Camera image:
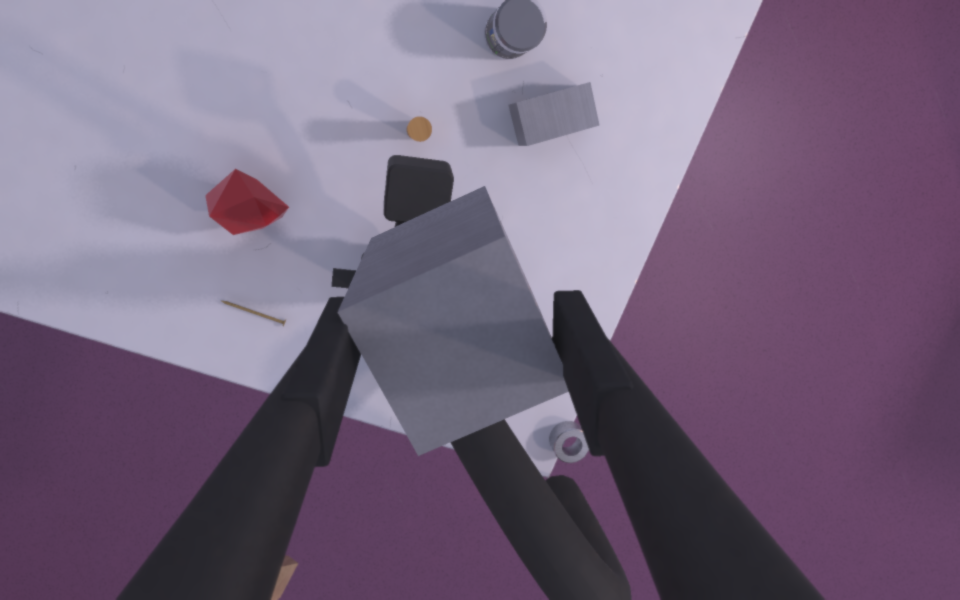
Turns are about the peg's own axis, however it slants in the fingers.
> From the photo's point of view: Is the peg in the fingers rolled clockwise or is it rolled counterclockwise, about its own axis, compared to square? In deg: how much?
23° counterclockwise

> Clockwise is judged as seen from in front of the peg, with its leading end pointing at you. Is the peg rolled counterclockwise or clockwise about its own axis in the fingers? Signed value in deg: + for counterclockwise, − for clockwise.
-23

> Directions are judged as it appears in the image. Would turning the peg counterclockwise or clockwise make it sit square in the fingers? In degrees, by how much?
23° clockwise

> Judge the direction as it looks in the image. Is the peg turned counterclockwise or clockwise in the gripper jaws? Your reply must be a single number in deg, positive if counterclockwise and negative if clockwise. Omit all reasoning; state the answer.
+23
